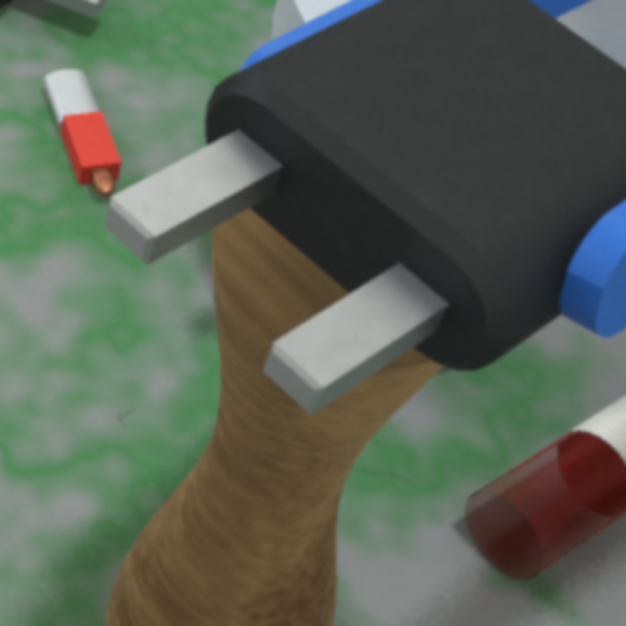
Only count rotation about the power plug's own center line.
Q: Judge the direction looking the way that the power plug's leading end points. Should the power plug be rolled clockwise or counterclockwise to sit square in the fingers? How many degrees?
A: 13° clockwise
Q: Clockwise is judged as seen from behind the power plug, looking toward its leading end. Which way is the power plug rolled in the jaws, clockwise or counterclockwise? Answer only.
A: Counterclockwise
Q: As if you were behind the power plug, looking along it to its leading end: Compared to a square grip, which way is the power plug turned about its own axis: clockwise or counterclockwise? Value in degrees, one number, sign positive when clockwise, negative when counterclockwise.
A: -13
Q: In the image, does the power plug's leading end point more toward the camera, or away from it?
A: Toward
